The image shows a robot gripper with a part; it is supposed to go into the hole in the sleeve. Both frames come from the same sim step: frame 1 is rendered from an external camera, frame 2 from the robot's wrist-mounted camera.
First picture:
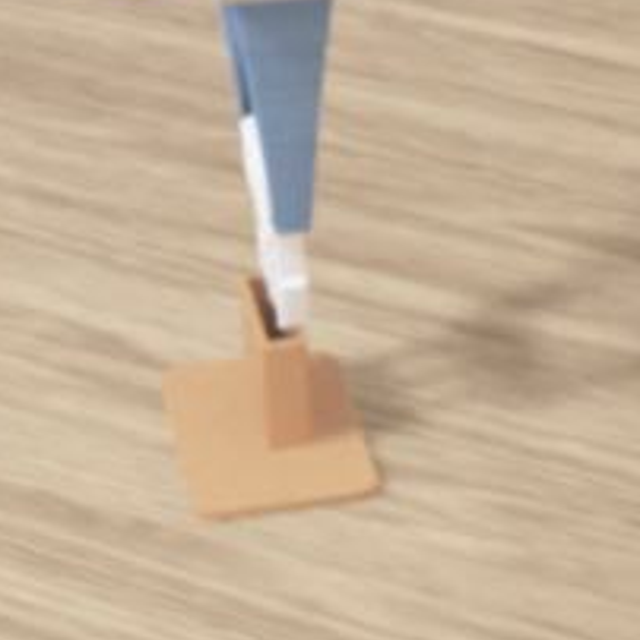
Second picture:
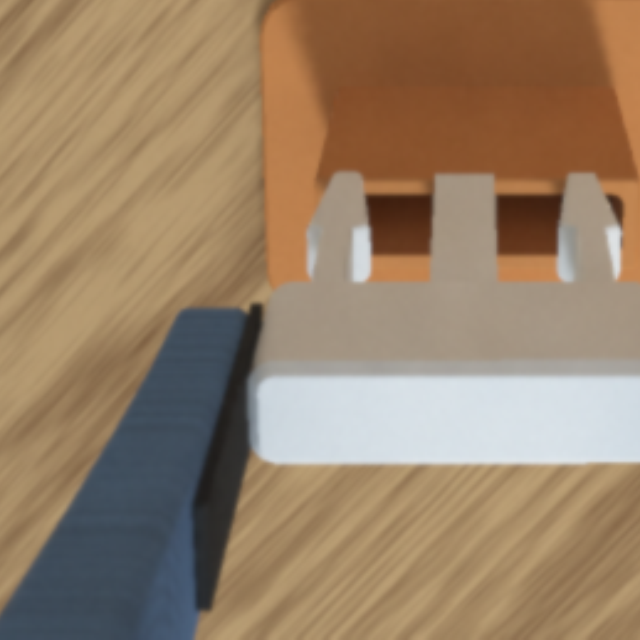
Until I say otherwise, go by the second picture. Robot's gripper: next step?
Move the part 1.5 mm right and 3.9 mm away from the camera. Then push it straight in.
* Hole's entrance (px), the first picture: (272, 307)
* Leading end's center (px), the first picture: (285, 297)
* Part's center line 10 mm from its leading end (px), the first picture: (282, 262)
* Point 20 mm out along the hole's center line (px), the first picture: (267, 238)
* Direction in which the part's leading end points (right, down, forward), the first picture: [0.06, 0.85, 0.52]
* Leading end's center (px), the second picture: (464, 201)
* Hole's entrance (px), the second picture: (477, 225)
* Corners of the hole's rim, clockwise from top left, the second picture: (331, 194), (624, 194), (622, 255), (332, 255)
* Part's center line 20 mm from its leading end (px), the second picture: (463, 287)
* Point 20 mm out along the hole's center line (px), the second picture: (478, 309)
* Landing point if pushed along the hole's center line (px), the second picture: (464, 195)
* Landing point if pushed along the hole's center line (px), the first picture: (286, 303)
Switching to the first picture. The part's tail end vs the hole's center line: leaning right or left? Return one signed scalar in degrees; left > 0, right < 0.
1
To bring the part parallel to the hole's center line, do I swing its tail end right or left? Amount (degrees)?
1 degree right
